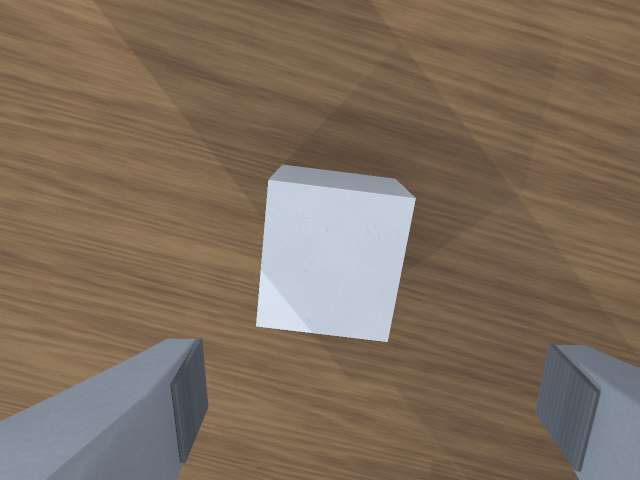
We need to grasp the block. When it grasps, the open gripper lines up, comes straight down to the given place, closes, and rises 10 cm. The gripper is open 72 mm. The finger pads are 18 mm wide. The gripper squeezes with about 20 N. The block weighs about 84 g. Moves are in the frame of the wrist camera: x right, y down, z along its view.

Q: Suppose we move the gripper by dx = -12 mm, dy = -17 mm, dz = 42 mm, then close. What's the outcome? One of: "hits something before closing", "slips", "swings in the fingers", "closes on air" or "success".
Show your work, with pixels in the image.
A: Open fingertips: [204, 278] and [430, 281]
Their height above the table: 45 mm
Way in: clear.
Between the pads: nothing. They close 5 mm short of it.
Answer: closes on air
